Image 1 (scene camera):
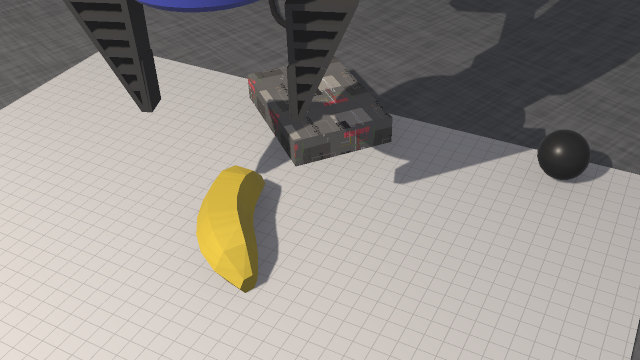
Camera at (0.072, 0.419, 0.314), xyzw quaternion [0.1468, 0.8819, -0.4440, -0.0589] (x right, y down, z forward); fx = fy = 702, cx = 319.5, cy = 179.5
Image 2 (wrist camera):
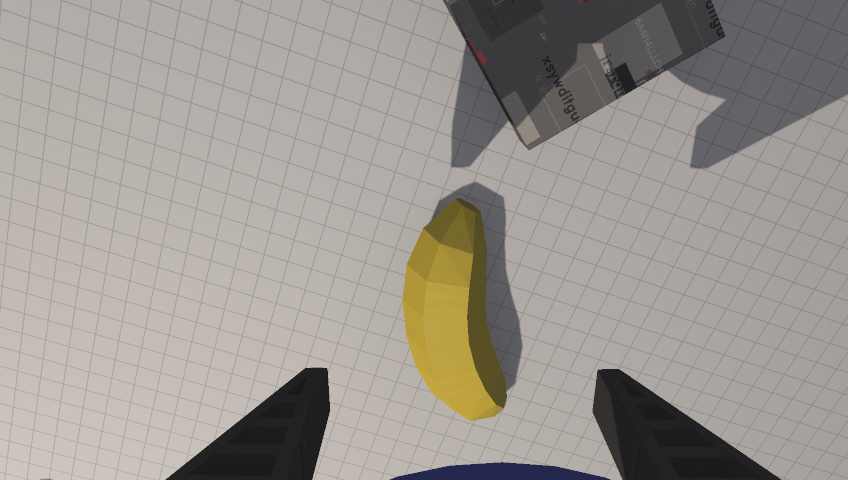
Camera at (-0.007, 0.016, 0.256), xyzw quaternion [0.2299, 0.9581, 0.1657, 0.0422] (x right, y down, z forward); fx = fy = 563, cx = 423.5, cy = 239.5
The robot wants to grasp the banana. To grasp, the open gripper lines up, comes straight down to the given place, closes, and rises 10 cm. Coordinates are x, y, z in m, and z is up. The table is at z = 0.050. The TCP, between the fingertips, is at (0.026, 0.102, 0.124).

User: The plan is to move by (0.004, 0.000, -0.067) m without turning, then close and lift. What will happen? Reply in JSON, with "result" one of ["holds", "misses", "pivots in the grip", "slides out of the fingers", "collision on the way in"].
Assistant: {"result": "holds"}

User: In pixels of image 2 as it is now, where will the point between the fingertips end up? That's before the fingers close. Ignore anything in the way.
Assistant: (443, 292)

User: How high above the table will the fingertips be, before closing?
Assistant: 0.008 m

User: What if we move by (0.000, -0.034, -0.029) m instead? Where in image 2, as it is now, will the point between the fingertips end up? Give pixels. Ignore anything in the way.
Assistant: (408, 250)
